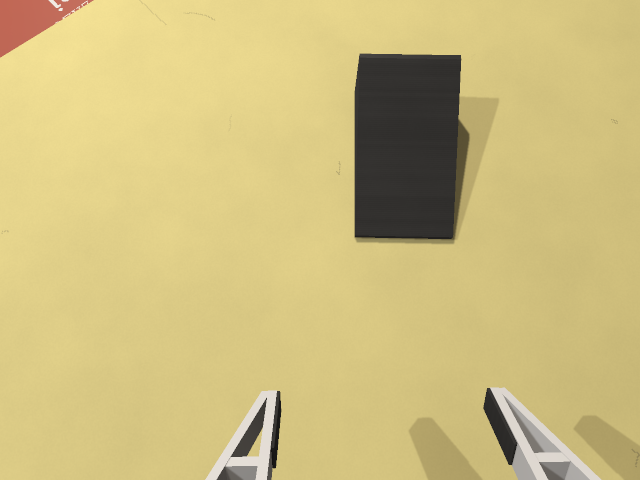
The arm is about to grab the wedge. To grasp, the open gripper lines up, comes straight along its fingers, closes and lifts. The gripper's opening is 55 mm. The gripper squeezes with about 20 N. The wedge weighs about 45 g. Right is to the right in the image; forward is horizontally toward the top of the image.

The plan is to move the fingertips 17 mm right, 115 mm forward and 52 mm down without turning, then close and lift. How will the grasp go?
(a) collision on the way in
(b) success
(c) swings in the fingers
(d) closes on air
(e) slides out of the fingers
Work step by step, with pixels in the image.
Open fingertips: (335, 120) and (456, 119)
Their height above the table: 8 mm
Way in: clear.
The fingers overlap it by 16 mm from their tips.
Width at the pads: 41 mm
Once gripped, the pads press on it head-on.
Weight: about 45 g
Center of mass: (403, 133)
The pads can hold that.
Answer: b
